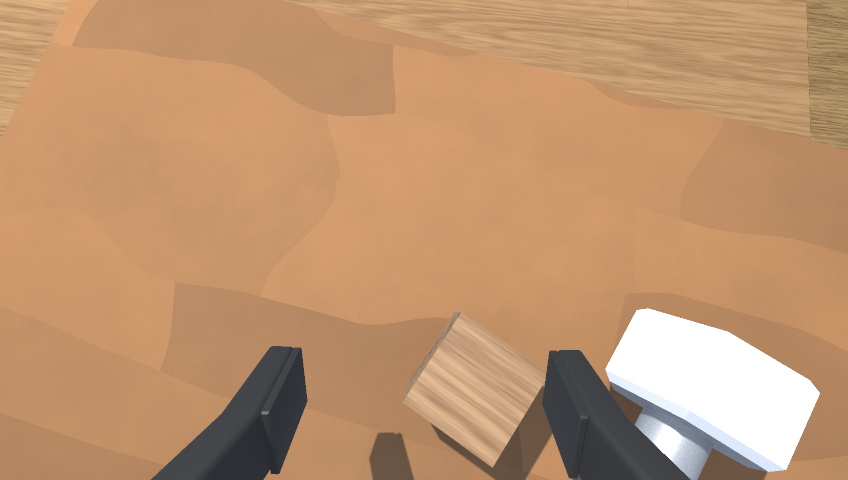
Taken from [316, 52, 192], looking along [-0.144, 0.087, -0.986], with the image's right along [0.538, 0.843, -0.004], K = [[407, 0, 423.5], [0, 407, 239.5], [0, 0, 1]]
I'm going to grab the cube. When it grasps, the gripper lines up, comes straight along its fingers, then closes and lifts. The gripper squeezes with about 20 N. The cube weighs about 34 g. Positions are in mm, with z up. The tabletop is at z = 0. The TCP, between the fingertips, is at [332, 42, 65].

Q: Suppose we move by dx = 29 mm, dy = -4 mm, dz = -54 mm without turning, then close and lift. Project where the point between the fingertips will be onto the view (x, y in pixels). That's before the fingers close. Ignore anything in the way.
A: [453, 420]

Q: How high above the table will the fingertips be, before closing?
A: 11 mm

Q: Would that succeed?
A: No.

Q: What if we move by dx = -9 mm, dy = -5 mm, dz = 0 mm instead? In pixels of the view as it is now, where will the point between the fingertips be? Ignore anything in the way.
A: [395, 359]

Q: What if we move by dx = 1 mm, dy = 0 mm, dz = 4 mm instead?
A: [425, 381]
